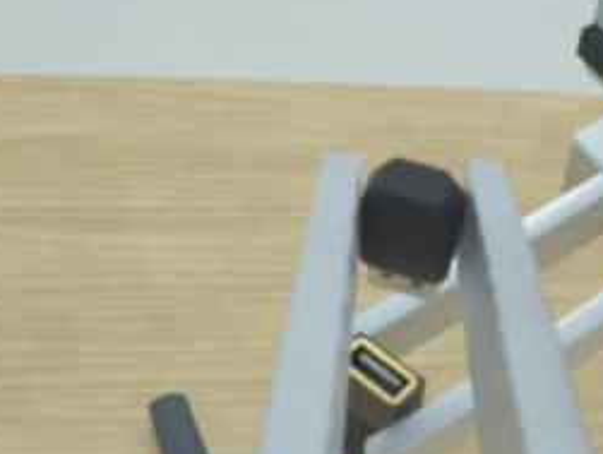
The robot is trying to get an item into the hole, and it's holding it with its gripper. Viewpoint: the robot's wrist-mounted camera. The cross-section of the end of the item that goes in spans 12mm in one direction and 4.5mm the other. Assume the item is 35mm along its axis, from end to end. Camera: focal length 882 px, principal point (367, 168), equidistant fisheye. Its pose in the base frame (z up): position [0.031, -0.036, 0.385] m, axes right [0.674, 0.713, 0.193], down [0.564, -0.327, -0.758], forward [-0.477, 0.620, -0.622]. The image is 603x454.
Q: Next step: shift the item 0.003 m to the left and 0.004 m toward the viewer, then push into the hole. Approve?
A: Not yet. Swing the item's back end 11.8° away from the viewer, pivoting on its tip. Turn it 23.4° clockwise, as seen from its back end. Then make that move, and slide it straight in.
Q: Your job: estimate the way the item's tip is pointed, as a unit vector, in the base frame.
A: [-0.14, 0.36, -0.92]
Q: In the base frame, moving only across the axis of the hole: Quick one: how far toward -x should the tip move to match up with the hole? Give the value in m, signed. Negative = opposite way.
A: 0.000
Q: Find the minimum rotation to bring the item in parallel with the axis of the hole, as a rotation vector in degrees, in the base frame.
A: [-9, -8, -2]
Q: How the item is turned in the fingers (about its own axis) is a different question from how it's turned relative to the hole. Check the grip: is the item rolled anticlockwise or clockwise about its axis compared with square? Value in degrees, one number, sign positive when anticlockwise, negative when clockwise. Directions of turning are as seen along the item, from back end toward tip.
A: -15.0
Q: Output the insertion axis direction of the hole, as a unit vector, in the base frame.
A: [0.00, 0.22, -0.98]
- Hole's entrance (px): (377, 370)
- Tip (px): (404, 281)
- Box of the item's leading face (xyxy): [366, 260, 441, 303]
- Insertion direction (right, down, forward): [-0.03, 0.67, 0.74]
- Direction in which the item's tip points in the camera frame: [-0.01, 0.50, 0.86]
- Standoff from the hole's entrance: 0.024 m
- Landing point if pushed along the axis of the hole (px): (395, 353)
